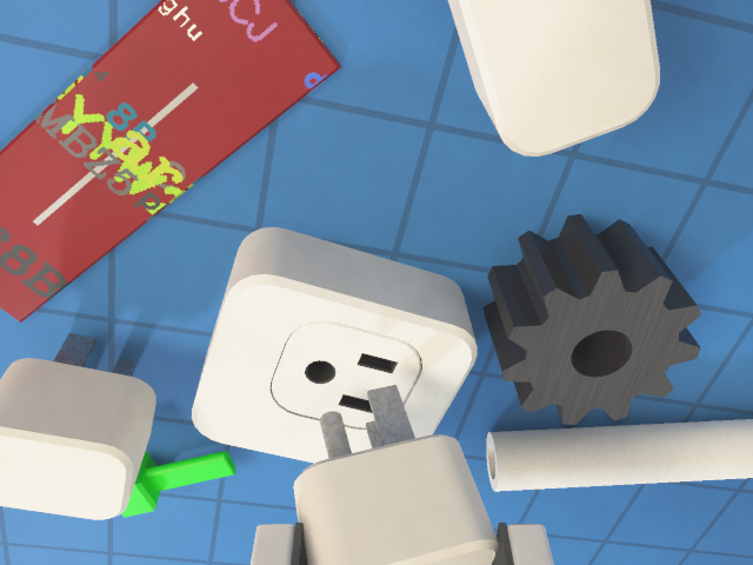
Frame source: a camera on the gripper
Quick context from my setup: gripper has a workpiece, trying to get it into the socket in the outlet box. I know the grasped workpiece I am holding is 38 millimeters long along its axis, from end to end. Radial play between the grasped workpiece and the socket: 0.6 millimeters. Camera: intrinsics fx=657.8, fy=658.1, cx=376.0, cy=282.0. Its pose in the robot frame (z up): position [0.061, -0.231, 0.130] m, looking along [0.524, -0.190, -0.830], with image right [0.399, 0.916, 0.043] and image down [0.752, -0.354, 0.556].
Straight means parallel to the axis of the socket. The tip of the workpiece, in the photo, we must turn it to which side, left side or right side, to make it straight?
right

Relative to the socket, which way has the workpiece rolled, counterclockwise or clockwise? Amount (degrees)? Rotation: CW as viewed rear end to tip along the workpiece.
21° counterclockwise

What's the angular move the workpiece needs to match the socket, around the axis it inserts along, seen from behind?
21 degrees clockwise

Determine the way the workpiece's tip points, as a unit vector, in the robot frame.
[-0.31, -0.11, -0.95]

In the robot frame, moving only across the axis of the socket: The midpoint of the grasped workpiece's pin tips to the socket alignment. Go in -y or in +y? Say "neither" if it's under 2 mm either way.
neither

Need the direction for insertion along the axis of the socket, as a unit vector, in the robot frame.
[0.00, 0.00, -1.00]

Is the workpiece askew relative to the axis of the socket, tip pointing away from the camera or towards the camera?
towards

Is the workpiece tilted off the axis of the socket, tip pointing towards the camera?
yes

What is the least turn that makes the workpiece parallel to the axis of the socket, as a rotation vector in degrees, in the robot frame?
[7, -18, 0]

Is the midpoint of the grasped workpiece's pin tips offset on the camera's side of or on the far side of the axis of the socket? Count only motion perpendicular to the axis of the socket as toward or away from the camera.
far side

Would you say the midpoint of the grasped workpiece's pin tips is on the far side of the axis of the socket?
yes

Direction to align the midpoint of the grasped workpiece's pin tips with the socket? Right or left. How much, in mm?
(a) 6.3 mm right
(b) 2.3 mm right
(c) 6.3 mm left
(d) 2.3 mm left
d
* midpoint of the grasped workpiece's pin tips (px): (356, 410)
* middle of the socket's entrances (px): (345, 378)
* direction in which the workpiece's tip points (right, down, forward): [-0.27, -0.71, 0.65]
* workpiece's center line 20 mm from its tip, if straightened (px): (358, 486)
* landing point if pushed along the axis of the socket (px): (356, 384)
